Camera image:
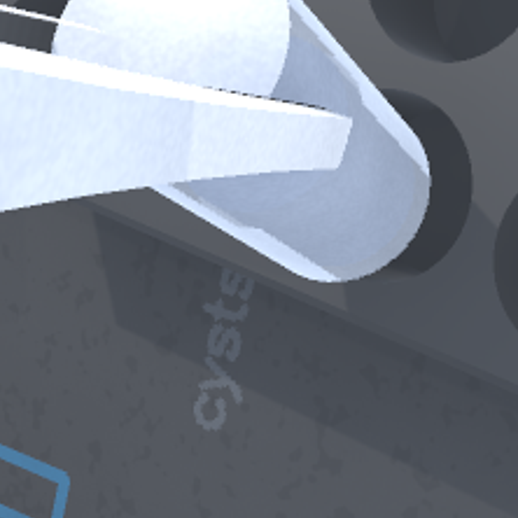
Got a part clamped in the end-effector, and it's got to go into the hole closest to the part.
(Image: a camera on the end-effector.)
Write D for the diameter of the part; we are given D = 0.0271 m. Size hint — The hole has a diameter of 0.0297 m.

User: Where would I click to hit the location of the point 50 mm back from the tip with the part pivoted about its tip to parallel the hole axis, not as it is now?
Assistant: (104, 171)
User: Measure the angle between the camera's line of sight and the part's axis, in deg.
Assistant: 26°
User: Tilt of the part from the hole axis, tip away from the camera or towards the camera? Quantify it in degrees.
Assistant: Away, 9°
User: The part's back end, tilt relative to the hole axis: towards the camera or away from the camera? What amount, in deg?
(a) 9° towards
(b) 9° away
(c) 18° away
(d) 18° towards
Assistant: a
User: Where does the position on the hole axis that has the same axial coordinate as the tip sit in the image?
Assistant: (348, 182)
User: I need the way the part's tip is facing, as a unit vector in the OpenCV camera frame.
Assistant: [0.24, 0.26, 0.93]
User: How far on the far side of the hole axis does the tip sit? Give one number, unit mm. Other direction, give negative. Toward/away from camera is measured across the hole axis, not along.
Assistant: +0.8
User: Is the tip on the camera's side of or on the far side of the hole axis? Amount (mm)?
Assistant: Far side, 0.8 mm
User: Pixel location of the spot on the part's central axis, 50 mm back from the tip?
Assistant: (182, 56)
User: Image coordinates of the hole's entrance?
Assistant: (384, 185)
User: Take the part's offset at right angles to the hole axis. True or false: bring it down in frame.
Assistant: False
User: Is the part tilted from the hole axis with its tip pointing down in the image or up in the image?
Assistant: Down
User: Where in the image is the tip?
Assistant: (342, 192)
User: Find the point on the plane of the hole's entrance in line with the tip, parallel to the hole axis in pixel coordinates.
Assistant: (378, 195)
